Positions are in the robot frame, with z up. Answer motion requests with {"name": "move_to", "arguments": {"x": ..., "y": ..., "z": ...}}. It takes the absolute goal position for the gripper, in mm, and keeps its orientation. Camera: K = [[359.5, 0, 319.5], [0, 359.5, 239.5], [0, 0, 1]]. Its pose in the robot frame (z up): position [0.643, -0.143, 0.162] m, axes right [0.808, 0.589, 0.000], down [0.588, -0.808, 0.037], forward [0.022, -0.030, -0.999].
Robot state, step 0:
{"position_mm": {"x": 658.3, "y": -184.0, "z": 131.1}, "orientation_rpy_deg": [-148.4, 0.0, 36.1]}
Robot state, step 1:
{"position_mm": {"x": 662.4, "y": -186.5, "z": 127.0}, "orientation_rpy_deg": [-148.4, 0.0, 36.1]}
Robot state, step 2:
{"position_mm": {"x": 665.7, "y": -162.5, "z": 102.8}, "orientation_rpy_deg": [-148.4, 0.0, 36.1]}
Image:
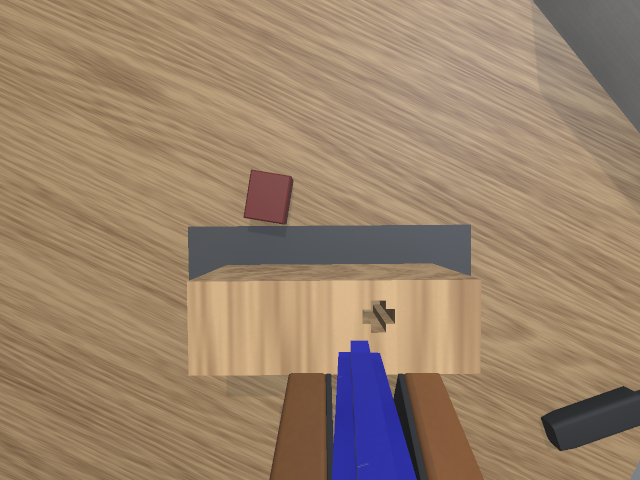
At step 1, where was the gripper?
{"x": 662.4, "y": -186.5, "z": 127.0}
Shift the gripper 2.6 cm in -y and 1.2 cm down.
{"name": "move_to", "arguments": {"x": 665.7, "y": -188.5, "z": 90.8}}
